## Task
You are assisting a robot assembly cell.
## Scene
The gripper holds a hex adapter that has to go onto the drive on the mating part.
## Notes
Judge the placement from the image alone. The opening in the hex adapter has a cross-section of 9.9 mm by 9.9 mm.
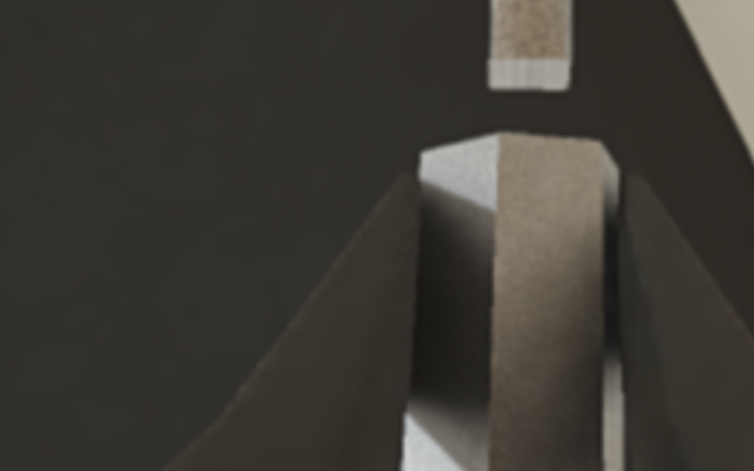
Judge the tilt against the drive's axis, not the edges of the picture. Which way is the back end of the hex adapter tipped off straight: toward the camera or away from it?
The back end is tipped away from the camera.
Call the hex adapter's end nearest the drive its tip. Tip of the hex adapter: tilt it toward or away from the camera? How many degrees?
Away, 3°
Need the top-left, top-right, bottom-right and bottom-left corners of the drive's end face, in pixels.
(488, 59), (570, 59), (567, 89), (489, 88)
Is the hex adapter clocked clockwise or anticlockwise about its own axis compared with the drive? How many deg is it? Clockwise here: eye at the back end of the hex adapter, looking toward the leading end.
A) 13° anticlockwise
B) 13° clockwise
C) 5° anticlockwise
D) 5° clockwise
A
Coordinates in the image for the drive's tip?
(529, 74)
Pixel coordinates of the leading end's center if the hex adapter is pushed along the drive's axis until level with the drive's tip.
(524, 69)
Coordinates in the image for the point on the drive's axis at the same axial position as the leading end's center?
(527, 163)
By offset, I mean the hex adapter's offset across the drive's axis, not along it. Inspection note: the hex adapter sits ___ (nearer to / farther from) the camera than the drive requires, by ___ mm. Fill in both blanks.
Nearer to, 1.5 mm
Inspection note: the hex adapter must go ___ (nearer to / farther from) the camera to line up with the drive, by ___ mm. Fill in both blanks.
Farther from, 1.5 mm
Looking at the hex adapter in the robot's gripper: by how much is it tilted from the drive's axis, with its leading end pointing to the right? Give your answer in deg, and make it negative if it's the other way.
0
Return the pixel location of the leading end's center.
(522, 159)
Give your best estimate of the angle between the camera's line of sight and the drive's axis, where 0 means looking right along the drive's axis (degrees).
69°
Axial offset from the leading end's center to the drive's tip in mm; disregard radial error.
10.6 mm
